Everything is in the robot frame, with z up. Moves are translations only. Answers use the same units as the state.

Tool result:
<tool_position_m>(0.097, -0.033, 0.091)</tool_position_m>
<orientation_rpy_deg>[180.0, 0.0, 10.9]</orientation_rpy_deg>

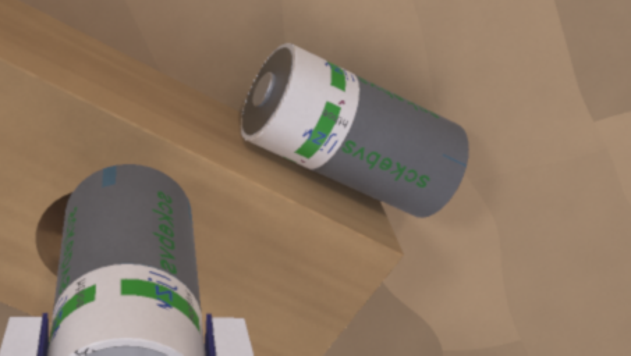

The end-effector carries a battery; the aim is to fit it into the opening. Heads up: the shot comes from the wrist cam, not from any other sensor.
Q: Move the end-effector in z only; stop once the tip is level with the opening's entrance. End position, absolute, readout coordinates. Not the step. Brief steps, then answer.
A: Now at (0.097, -0.033, 0.091)
Move by (0.000, 0.000, -0.019)
x: 0.097 + 0.000 = 0.097
y: -0.033 + 0.000 = -0.033
z: 0.091 - 0.019 = 0.072
Answer: (0.097, -0.033, 0.072)

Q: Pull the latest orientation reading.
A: [180.0, 0.0, 10.9]

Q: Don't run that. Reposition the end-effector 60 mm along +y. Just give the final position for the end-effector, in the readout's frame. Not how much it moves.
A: (0.097, 0.027, 0.091)
